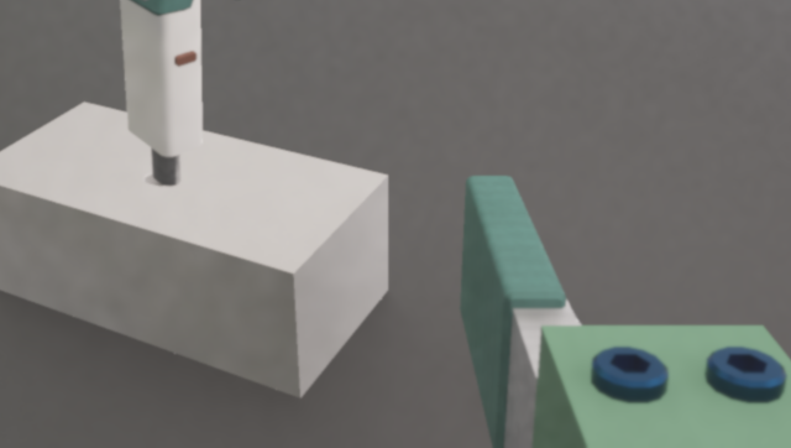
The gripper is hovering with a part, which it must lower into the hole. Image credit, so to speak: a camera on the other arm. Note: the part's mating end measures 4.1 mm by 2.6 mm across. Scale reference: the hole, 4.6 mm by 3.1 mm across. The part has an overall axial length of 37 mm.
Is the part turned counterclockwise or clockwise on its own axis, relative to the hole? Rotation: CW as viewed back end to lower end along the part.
Clockwise
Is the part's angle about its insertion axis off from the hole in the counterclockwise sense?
No.
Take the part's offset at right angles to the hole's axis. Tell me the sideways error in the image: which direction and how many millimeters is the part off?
Right, 1.0 mm
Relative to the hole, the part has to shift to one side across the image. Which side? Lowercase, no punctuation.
left
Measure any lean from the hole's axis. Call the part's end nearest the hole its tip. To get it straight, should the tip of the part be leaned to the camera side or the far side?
Lean it 4° to the camera side.
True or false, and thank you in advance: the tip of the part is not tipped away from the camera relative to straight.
False
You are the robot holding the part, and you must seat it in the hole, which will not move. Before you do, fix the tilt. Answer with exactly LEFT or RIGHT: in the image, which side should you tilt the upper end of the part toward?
LEFT
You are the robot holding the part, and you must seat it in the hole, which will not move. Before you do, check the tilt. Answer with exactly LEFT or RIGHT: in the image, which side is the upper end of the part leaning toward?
RIGHT
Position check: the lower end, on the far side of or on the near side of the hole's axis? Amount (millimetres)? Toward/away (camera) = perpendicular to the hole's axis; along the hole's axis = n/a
26.4 mm to the near side
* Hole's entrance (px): [158, 178]
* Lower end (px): [166, 178]
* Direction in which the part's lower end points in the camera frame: [-0.06, 0.85, 0.52]
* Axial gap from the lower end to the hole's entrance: 14.8 mm
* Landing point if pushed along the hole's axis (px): [179, 280]
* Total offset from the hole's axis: 26.4 mm
